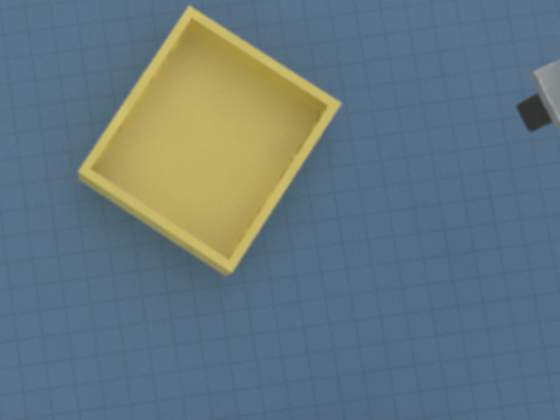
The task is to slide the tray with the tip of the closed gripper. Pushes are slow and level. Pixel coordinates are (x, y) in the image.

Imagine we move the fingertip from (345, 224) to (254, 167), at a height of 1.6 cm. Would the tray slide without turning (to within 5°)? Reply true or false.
true
